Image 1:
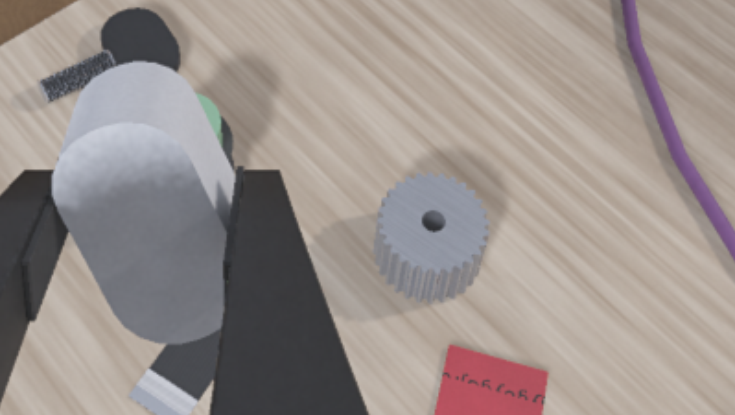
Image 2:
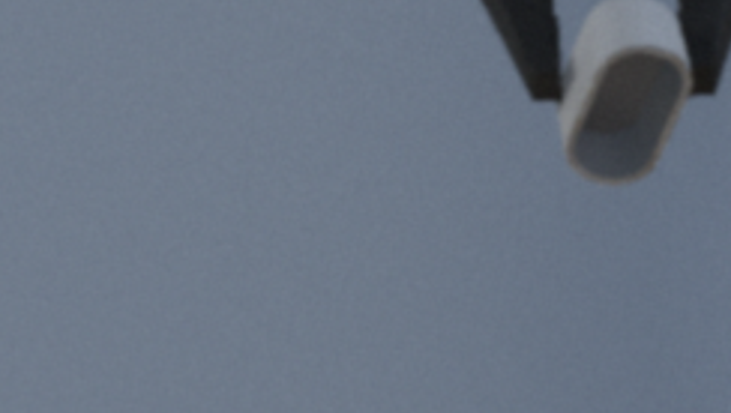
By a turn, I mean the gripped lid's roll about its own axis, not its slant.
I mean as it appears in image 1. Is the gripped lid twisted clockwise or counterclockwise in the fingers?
Counterclockwise
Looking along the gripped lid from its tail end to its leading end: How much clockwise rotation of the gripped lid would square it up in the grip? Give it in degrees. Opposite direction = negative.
22
